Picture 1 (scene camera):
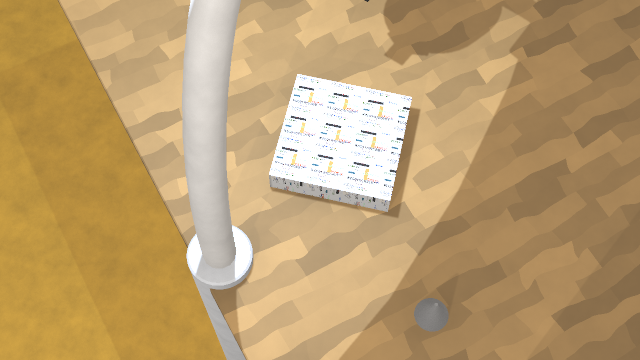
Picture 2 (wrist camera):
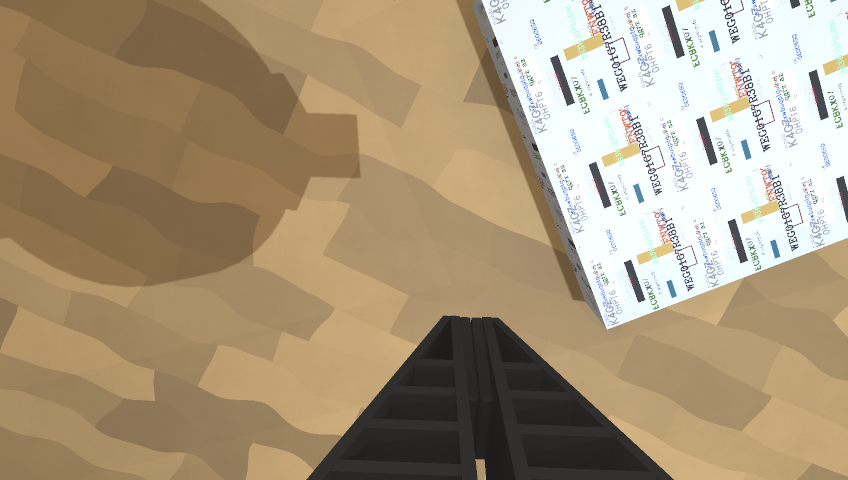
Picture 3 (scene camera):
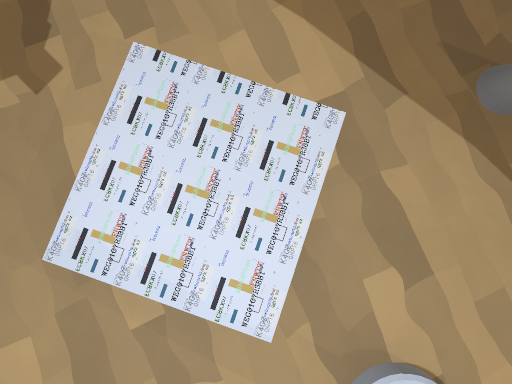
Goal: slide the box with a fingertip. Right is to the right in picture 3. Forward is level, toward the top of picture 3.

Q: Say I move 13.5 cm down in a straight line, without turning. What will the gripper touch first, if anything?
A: Nothing
